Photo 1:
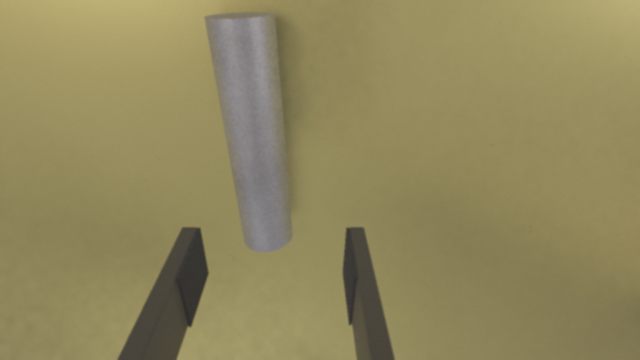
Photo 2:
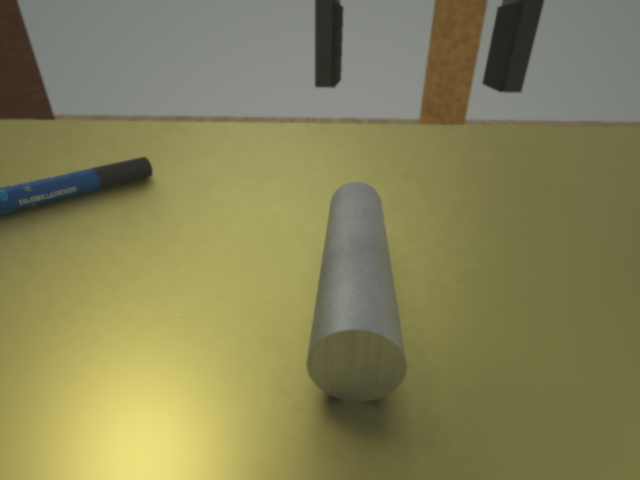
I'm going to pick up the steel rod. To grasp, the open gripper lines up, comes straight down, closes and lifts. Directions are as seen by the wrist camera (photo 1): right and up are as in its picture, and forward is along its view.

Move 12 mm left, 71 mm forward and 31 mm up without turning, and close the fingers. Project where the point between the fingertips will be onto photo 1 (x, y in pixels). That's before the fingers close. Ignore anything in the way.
(269, 170)

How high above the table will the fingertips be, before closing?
11 mm

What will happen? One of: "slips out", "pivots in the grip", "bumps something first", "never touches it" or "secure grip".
secure grip

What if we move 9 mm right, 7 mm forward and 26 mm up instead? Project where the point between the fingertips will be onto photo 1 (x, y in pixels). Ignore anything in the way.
(300, 177)

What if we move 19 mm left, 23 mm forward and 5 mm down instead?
(237, 251)

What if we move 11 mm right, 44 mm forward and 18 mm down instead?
(310, 269)

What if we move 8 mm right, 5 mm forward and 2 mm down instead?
(297, 254)
